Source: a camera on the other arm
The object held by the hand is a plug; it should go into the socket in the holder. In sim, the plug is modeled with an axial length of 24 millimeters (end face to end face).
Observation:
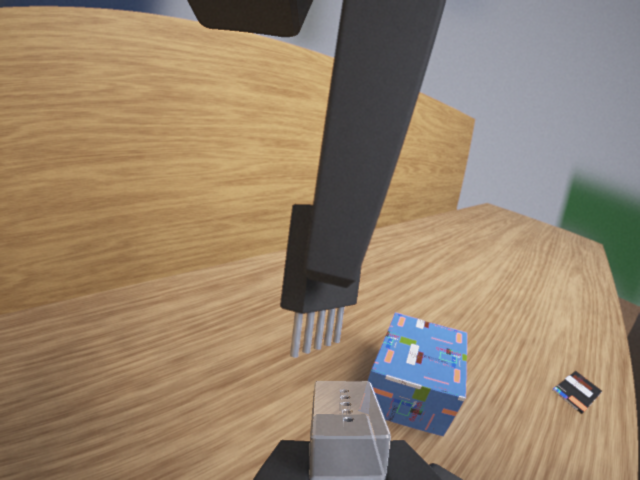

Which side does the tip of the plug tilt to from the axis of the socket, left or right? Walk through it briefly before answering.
Tip at (317, 348)
10 mm back along its center line: (323, 294)
If it were straight, that would be at (318, 293)
The difference has a component of 5.6 px right
At about 5.66 px/mm, that's 5.6 / 5.66 = 1.0 mm
Its tail end leans asin(1.0 / 10) = 6° that way, so its tip points left
=> left
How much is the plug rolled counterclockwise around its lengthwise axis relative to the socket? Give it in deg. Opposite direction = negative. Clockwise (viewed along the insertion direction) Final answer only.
-31
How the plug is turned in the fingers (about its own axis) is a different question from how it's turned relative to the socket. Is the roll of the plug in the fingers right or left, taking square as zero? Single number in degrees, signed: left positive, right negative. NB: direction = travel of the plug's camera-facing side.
+31
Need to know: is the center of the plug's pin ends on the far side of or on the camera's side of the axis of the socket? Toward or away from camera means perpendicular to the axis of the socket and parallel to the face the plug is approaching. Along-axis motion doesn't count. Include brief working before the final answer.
Tip at (317, 348), socket at (346, 403)
Gap along the axis ≈ 12.5 mm
Pushed straight in, it lands at (315, 410)
Its miss has a component of 7.4 px towards the camera
Scale that way ≈ 2.1 px/mm
Offset = 7.4 / 2.1 = 3.5 mm
=> camera's side
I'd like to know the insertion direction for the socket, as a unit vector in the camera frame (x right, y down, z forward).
[-0.03, 1.00, -0.06]
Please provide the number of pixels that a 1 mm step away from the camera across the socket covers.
2.0
